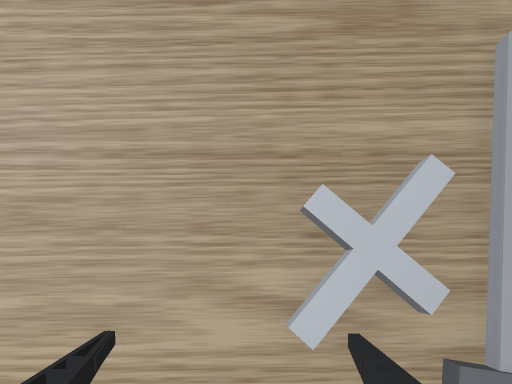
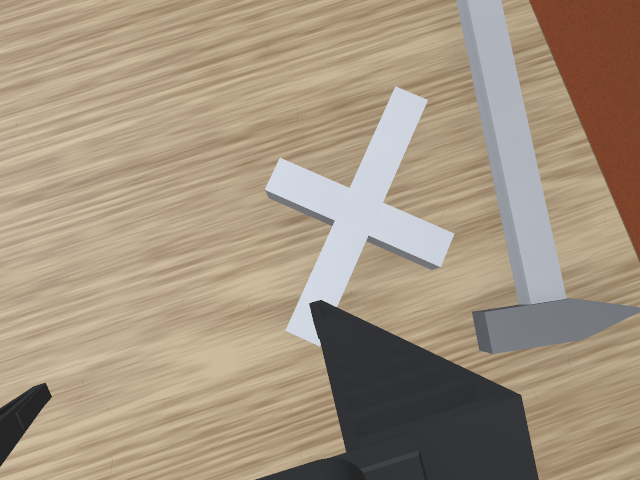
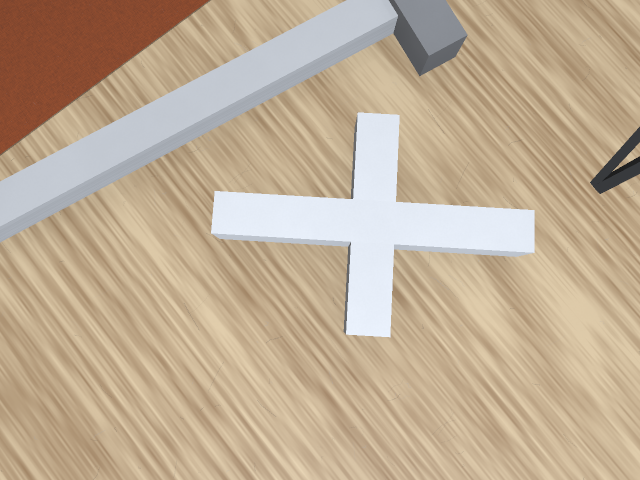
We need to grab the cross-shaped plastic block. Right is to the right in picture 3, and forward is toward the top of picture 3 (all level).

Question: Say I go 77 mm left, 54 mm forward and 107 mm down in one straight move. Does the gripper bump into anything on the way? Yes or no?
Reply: Yes
